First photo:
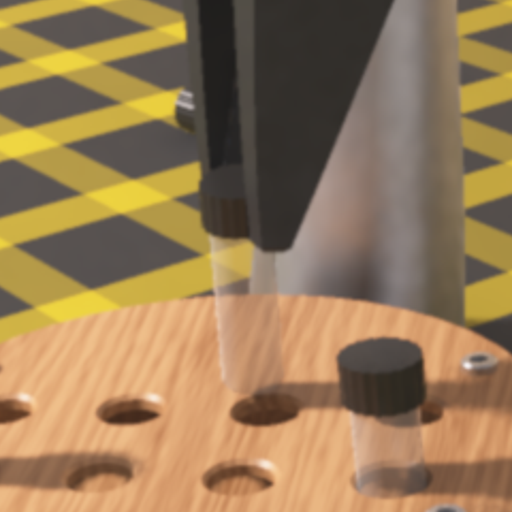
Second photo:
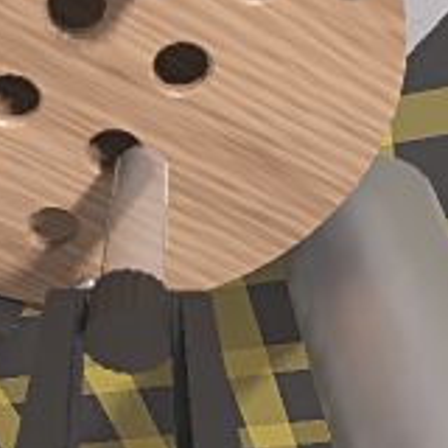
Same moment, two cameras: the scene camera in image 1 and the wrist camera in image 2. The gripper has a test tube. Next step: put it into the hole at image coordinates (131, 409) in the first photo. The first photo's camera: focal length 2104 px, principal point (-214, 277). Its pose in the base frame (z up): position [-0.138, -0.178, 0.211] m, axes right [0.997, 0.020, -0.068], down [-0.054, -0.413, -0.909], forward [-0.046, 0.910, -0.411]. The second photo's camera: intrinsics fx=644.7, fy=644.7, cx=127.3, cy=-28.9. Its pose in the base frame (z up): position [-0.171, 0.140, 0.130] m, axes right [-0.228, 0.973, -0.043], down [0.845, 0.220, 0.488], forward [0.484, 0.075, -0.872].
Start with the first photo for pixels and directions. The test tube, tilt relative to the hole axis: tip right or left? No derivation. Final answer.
left
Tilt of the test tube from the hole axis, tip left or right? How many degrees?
left, 2°
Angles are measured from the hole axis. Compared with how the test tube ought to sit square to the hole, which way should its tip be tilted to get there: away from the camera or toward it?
Toward it
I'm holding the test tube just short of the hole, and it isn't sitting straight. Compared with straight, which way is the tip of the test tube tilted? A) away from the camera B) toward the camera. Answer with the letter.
A
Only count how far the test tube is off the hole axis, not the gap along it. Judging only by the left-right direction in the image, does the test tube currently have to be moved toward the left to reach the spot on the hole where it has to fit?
Yes
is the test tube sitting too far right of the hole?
yes
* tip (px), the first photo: (253, 380)
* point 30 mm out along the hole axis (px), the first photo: (109, 259)
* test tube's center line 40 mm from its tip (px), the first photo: (237, 182)
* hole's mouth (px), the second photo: (181, 69)
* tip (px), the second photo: (142, 165)
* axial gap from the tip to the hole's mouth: 3 mm
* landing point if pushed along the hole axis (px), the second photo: (141, 155)
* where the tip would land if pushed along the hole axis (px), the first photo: (255, 396)
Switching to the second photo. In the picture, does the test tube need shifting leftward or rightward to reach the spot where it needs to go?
It needs shifting rightward.
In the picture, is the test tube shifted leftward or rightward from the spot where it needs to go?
It's shifted leftward.
